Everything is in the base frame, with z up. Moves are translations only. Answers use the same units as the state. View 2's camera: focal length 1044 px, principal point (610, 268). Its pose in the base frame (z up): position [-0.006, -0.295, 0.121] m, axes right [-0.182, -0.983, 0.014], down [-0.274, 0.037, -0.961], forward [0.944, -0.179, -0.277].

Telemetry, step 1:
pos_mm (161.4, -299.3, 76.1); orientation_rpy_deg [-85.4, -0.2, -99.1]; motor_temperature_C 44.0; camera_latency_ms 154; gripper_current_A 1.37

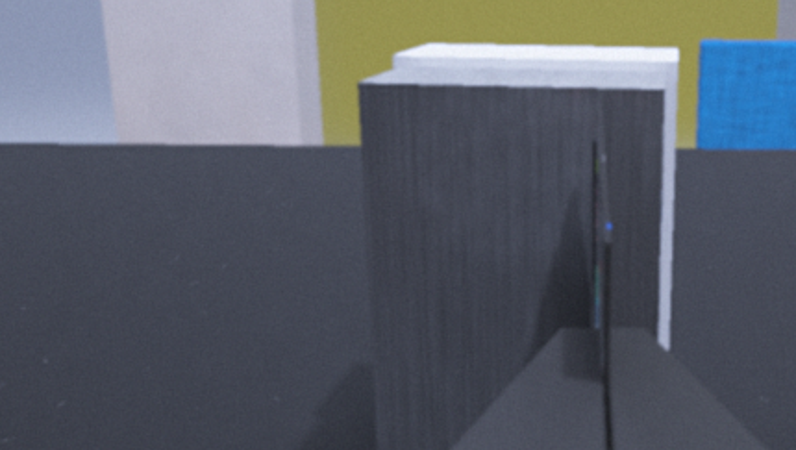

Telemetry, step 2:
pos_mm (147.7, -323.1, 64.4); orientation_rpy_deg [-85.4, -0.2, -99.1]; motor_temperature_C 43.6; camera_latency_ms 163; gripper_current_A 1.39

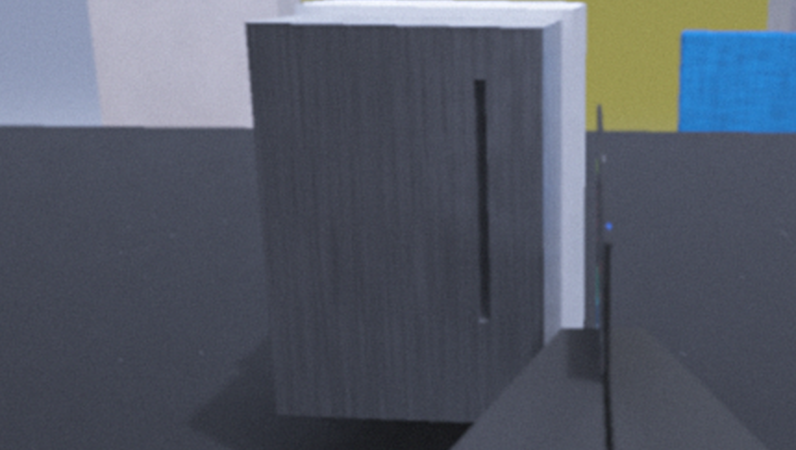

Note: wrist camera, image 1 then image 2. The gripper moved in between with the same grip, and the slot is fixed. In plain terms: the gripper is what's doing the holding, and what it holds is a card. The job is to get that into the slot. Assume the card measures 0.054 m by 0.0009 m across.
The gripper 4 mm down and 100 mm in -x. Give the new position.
(47.7, -323.1, 60.4)

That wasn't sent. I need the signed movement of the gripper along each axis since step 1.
(-13.7, -23.8, -11.7)

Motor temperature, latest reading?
43.6 C

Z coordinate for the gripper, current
64.4 mm
